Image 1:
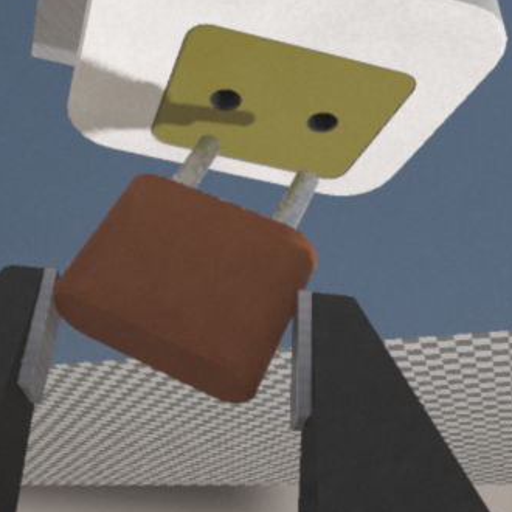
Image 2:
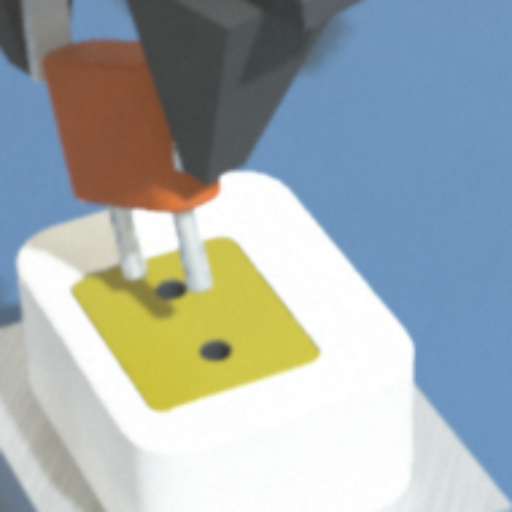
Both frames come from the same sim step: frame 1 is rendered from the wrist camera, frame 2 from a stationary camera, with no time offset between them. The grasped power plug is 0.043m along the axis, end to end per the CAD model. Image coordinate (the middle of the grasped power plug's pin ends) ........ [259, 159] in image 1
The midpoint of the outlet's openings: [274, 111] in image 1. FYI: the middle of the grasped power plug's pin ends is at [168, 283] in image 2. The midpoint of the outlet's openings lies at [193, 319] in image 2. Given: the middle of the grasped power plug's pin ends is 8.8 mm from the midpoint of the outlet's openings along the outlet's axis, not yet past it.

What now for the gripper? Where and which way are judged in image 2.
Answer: Tilt the grasped power plug's back end 9.2 degrees right and 21.9 degrees closer to the camera, pivoting on its leading end. Turn it 16.2 degrees clockwise, as seen from its back end. Move the grasped power plug 4 mm right. Then guide it straight in.
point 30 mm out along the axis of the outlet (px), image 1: [274, 253]
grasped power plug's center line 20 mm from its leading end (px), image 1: [211, 238]
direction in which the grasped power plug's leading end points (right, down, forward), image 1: [0.46, -0.69, 0.56]
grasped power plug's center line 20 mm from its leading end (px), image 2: [143, 176]
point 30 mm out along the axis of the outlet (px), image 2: [185, 185]
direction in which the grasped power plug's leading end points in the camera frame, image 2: [0.19, 0.94, 0.28]
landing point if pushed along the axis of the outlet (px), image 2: [170, 321]
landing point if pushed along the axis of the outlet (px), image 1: [259, 122]
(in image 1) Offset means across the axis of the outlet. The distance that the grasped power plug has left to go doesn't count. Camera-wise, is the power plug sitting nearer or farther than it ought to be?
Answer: farther
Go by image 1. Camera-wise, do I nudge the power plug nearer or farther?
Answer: nearer
